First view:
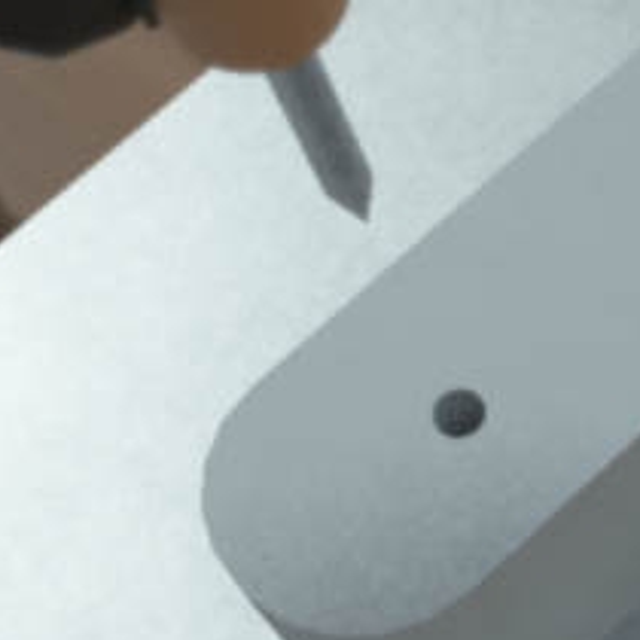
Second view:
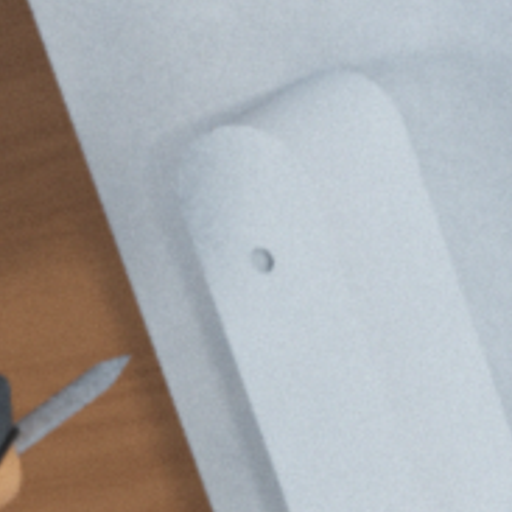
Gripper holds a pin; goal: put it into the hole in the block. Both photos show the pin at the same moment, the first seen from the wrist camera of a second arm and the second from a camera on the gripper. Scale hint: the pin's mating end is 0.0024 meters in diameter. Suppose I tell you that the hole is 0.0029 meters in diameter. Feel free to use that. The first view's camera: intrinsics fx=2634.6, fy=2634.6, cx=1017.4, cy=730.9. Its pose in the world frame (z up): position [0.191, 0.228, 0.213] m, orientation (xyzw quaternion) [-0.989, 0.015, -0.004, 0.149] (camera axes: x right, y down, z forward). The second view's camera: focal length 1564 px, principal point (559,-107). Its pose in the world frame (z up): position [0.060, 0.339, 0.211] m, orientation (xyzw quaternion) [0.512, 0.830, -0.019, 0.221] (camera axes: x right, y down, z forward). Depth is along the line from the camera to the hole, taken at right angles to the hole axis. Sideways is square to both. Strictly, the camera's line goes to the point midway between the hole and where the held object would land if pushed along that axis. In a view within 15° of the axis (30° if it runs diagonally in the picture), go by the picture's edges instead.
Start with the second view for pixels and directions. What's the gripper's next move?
It's lined up and straight, so guide it straight in.
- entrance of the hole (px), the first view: (459,413)
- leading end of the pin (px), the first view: (365,218)
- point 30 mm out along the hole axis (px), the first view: (321,129)
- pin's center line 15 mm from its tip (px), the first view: (280,41)
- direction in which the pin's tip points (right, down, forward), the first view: [-0.01, 0.30, 0.95]
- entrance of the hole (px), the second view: (261,260)
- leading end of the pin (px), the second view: (127,357)
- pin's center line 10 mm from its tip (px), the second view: (55,410)
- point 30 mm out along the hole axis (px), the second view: (73,397)
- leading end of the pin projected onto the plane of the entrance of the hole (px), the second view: (260,260)
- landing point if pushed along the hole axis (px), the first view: (460,415)
